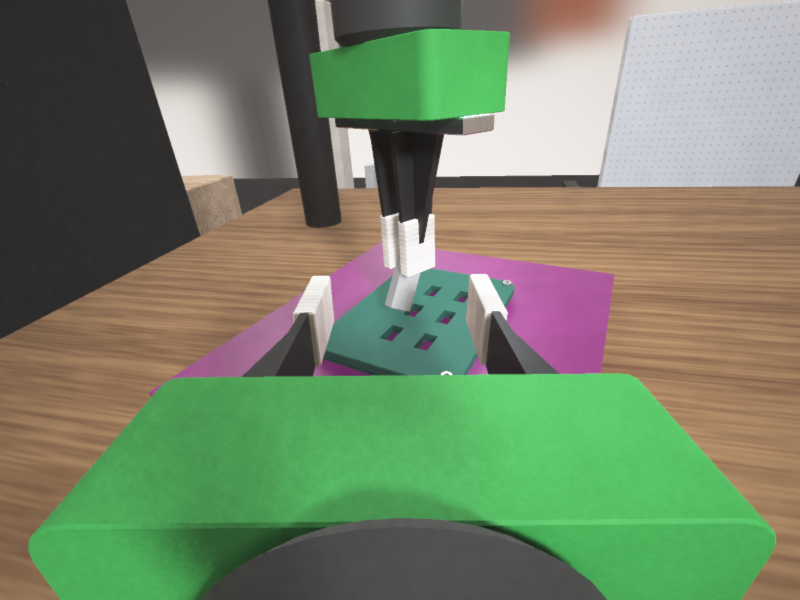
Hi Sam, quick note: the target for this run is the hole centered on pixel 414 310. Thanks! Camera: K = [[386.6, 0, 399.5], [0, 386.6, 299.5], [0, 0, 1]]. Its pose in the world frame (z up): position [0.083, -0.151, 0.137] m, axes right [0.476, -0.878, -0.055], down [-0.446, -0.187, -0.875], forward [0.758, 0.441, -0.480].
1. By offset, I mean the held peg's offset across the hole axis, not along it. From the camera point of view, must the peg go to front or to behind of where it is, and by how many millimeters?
To behind, 6.4 mm
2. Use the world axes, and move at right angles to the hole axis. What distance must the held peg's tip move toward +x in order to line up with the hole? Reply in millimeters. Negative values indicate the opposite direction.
10.2
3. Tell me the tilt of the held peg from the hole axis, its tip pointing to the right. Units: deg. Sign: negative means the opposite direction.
-19
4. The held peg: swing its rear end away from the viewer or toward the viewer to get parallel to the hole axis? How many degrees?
Toward, 26°
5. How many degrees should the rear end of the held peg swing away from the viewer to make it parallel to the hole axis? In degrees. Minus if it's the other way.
-26
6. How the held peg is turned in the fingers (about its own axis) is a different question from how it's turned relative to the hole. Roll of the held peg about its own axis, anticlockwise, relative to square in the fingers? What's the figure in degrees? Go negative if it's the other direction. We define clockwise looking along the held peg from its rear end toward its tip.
-10
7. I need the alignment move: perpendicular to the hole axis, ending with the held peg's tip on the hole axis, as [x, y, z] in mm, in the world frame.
[10.2, -5.0, 0.0]
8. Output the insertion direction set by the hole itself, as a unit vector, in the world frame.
[0.00, 0.00, -1.00]
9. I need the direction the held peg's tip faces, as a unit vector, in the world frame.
[-0.52, 0.07, -0.85]
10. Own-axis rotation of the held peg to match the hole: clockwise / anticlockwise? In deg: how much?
Anticlockwise, 30°
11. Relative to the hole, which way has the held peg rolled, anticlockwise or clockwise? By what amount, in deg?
Clockwise, 30°
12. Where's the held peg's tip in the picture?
(397, 309)
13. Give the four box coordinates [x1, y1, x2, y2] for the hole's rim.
[402, 303, 424, 317]
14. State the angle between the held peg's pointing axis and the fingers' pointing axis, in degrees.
32°
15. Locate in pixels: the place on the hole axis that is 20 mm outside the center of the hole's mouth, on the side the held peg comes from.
(412, 278)
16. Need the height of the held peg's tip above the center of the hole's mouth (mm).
4.9 mm
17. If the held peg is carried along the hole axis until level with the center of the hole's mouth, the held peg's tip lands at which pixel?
(397, 316)
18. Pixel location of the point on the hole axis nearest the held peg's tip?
(413, 302)
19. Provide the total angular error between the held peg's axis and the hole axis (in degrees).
32°
